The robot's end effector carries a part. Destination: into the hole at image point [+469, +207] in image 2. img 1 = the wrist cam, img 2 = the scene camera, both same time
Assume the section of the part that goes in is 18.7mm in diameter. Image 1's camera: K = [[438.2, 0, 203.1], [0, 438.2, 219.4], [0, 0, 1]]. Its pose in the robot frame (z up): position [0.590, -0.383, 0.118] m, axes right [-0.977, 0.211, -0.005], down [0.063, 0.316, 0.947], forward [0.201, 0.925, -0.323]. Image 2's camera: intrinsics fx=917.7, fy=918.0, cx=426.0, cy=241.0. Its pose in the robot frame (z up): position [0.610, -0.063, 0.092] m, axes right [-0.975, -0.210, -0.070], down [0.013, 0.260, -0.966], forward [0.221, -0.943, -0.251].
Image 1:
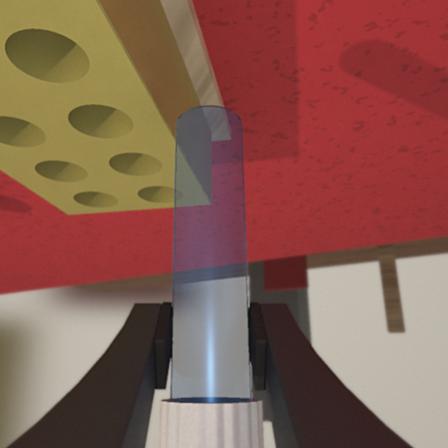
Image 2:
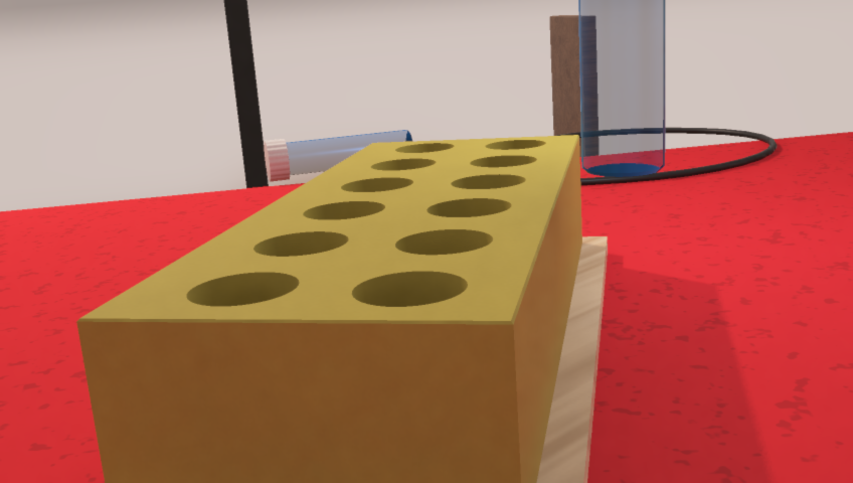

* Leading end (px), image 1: (208, 122)
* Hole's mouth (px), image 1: (101, 122)
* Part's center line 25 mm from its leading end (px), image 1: (209, 204)
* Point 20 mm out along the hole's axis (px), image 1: (95, 180)
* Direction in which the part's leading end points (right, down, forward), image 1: [0.00, -0.95, 0.32]
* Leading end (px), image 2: (623, 169)
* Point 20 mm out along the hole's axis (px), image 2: (464, 122)
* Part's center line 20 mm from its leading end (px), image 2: (622, 82)
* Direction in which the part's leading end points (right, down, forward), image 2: [0.06, 0.97, 0.25]
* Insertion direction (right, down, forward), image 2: [0.07, 0.97, 0.25]
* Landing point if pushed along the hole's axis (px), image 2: (623, 199)
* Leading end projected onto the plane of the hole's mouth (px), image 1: (209, 100)
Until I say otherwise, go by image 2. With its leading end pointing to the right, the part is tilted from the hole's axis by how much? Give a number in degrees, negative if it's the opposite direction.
0
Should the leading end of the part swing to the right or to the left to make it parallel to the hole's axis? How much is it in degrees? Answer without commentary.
0°
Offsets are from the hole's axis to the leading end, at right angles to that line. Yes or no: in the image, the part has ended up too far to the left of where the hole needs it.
No
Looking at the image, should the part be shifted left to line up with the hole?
Yes
